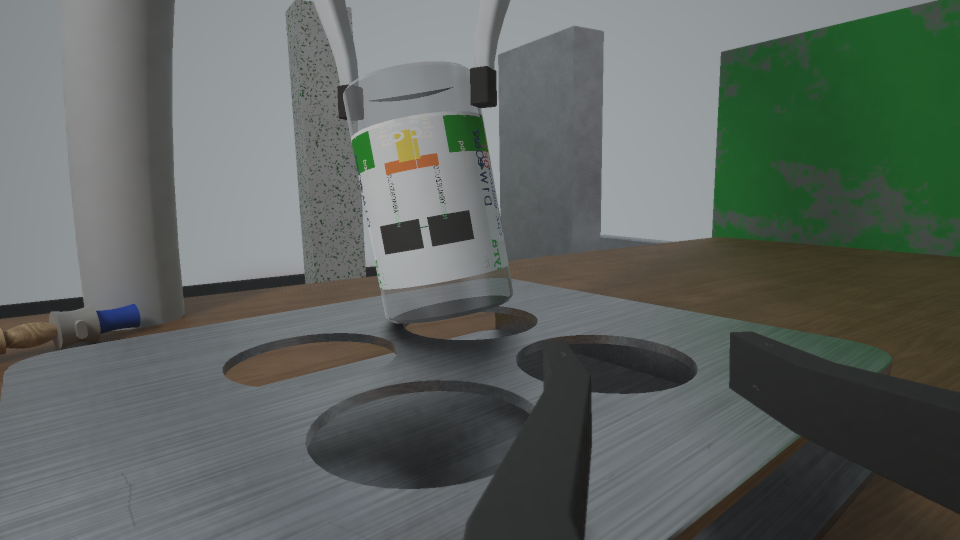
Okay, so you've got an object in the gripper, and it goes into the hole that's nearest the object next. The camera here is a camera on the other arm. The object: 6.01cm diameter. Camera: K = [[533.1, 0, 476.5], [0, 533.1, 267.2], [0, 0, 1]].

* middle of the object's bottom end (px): (450,308)
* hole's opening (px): (470,320)
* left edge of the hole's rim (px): (403,322)
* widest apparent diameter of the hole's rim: 134 px
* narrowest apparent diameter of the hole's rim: 35 px
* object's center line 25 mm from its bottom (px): (441,255)
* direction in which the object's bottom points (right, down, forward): [0.18, 0.98, 0.08]
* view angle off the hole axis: 75°
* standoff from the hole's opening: 5 mm
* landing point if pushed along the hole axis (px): (451,319)
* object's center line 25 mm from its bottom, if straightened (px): (449,255)
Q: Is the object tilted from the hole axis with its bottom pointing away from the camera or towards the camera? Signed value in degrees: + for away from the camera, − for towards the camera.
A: -5
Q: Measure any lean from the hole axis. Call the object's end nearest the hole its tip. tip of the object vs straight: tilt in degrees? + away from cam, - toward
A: -5°
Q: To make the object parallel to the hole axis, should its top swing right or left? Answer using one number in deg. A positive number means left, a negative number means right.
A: -9
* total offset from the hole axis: 10 mm
